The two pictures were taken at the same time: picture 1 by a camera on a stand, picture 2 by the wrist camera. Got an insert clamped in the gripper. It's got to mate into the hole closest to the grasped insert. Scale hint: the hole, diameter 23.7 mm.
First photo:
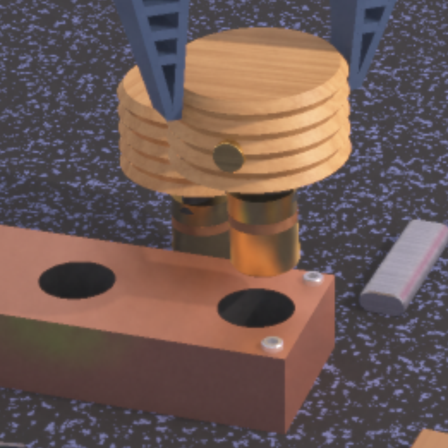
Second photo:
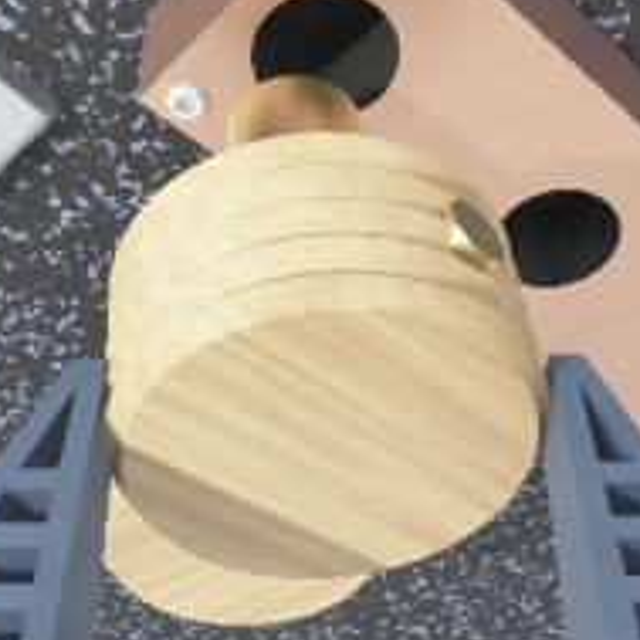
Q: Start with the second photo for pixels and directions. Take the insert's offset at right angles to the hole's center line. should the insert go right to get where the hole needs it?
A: yes

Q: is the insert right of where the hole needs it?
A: no

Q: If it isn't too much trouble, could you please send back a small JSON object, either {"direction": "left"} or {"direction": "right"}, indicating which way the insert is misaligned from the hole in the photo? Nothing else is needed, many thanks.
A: {"direction": "left"}

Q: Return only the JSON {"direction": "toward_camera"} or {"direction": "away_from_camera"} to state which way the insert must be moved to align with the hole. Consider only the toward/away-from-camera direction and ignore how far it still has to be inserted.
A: {"direction": "toward_camera"}

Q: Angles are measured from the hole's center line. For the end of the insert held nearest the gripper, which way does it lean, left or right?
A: right
